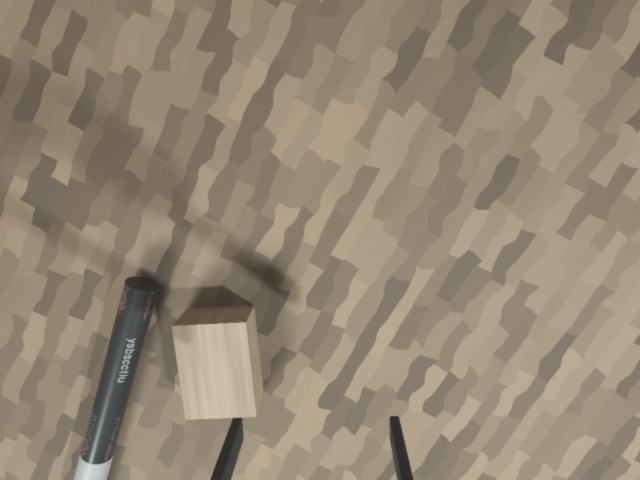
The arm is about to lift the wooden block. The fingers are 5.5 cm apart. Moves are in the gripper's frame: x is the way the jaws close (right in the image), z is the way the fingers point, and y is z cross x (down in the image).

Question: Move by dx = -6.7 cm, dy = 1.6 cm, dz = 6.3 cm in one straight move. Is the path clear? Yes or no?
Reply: No

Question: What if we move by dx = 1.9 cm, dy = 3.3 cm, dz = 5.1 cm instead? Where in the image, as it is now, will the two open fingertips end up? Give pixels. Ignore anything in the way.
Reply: [306, 420] and [415, 420]
